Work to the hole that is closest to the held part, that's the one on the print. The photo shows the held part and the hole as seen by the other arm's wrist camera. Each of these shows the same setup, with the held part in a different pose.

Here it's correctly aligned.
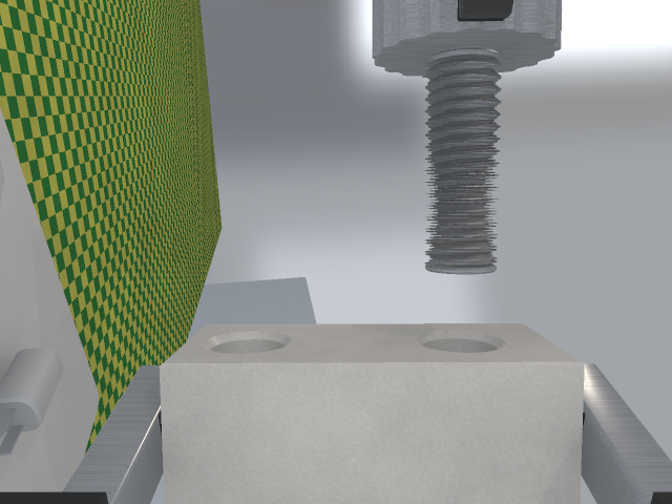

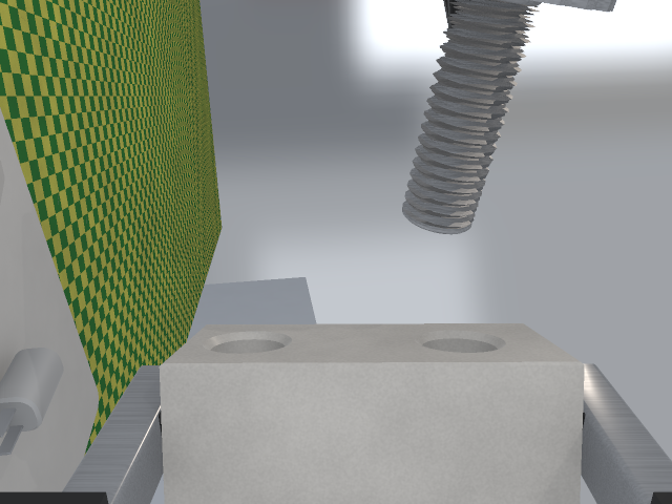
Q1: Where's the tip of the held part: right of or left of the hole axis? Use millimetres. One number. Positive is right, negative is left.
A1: -6.7

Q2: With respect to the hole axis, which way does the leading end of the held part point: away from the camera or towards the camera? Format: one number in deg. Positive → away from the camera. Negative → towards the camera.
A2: 23
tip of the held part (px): [436, 218]
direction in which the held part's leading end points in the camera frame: [-0.15, 0.85, 0.50]

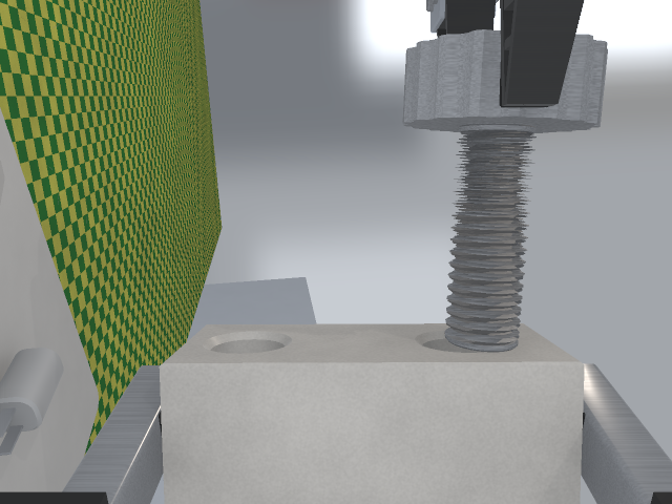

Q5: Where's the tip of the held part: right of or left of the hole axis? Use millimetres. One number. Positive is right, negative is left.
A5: 5.7

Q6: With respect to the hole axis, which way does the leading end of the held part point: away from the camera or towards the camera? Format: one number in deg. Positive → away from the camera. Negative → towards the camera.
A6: 3
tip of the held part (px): [480, 341]
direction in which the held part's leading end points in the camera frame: [-0.03, 0.99, 0.15]

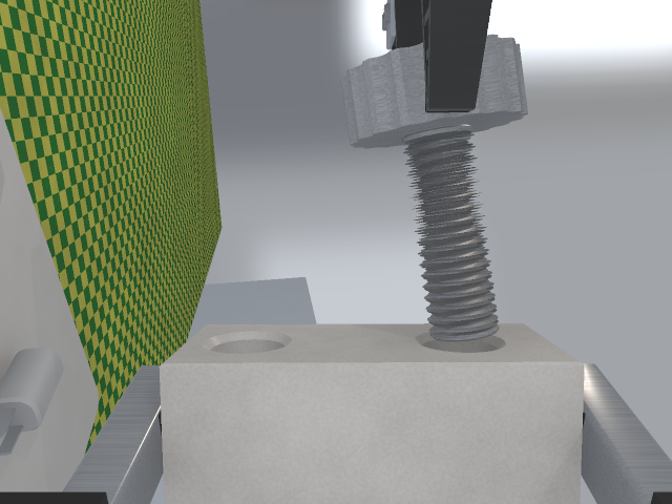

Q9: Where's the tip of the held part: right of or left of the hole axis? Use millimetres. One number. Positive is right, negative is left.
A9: 1.3
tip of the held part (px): [464, 332]
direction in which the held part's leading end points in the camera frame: [0.15, 0.99, 0.07]

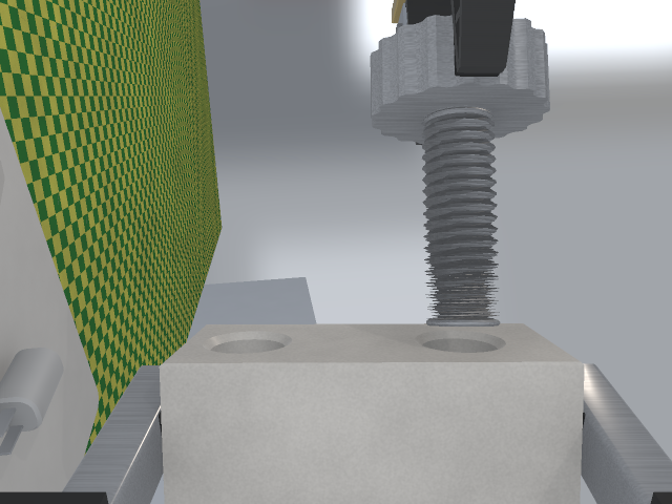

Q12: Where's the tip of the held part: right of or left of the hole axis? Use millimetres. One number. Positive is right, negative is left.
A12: 0.8

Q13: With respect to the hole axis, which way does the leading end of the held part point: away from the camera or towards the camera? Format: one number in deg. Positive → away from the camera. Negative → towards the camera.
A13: -11
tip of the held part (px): [462, 325]
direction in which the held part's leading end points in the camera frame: [0.00, 0.99, -0.10]

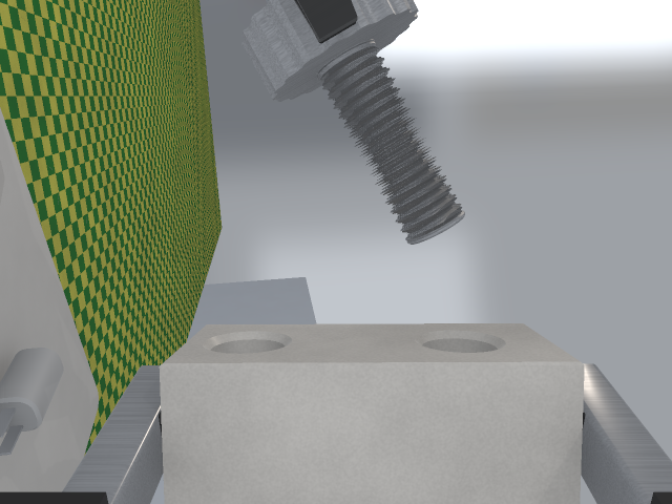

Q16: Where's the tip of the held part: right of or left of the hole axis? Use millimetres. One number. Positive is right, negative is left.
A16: -6.7

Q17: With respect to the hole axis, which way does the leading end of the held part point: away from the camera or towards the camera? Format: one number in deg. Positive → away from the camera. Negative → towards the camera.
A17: 8
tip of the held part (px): [436, 229]
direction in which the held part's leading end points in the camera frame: [0.49, 0.87, 0.11]

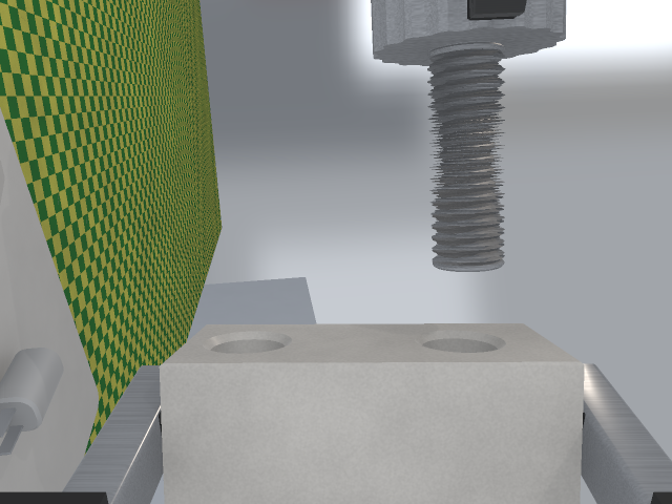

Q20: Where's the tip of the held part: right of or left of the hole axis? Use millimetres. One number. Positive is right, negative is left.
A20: 2.0

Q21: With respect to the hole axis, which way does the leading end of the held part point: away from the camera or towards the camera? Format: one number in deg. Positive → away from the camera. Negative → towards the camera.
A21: 5
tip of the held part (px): [467, 265]
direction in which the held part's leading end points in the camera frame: [0.05, 0.98, 0.17]

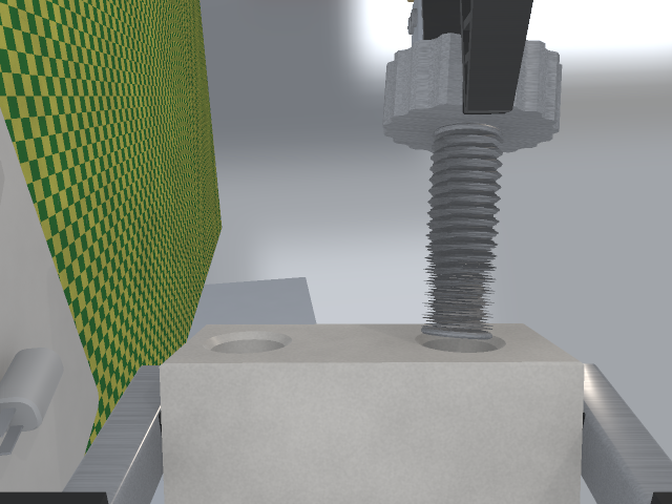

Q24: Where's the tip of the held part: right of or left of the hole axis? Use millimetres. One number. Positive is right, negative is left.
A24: -0.9

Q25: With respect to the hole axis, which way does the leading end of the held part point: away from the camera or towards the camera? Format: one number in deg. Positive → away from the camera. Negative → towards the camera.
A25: -10
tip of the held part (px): [456, 335]
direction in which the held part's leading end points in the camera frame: [-0.07, 0.99, -0.07]
